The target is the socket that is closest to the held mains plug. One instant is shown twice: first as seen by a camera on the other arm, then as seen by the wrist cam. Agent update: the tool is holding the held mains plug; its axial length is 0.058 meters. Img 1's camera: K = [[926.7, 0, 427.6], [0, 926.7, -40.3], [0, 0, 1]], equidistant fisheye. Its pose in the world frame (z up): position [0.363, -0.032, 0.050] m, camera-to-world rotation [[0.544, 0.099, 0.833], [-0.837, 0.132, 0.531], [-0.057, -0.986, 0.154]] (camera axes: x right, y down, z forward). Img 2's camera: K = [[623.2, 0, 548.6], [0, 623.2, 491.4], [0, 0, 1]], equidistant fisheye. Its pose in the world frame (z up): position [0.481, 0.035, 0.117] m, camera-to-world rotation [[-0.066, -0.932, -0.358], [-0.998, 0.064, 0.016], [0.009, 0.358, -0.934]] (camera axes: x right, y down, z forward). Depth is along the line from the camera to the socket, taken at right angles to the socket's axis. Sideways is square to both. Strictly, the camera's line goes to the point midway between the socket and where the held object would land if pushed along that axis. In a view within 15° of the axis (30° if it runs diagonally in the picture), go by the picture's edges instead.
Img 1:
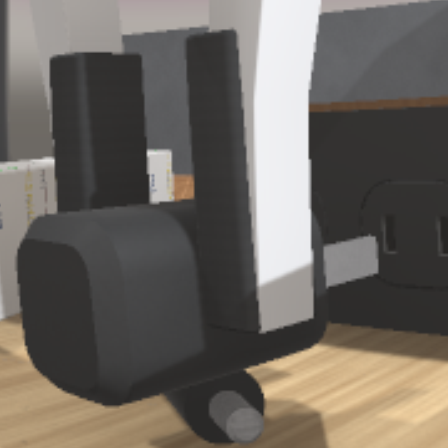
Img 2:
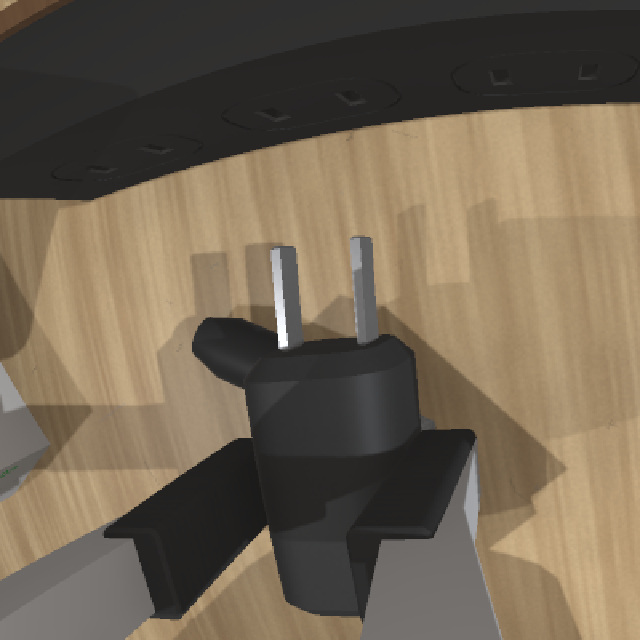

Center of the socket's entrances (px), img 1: [416, 234]
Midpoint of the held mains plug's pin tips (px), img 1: [346, 252]
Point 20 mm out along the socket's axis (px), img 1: [351, 251]
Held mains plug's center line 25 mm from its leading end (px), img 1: [239, 276]
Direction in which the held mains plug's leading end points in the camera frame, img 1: [0.58, 0.09, 0.81]
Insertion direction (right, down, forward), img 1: [0.54, 0.10, 0.83]
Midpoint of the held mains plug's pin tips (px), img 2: [321, 241]
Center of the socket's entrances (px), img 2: [311, 106]
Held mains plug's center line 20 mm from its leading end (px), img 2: [332, 370]
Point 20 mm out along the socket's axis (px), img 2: [320, 231]
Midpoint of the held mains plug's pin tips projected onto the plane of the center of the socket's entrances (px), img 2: [311, 106]
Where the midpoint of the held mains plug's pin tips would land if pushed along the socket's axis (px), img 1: [416, 234]
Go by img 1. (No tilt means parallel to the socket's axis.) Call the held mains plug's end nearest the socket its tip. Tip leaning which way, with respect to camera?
Toward the camera.
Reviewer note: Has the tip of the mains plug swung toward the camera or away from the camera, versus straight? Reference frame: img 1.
The tip has swung 2° toward the camera.
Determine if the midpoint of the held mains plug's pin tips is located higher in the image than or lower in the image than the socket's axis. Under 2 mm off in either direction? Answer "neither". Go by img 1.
neither
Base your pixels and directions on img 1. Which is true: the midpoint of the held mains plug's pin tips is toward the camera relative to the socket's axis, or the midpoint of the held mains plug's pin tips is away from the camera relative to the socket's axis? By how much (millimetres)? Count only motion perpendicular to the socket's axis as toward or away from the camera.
0 mm
